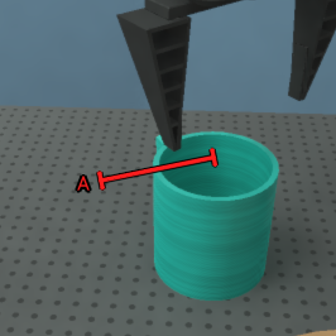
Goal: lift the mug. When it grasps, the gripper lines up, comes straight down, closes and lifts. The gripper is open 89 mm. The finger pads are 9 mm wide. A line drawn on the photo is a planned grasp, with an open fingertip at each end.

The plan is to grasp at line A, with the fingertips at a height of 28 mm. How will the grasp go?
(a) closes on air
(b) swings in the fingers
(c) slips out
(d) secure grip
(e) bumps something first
a
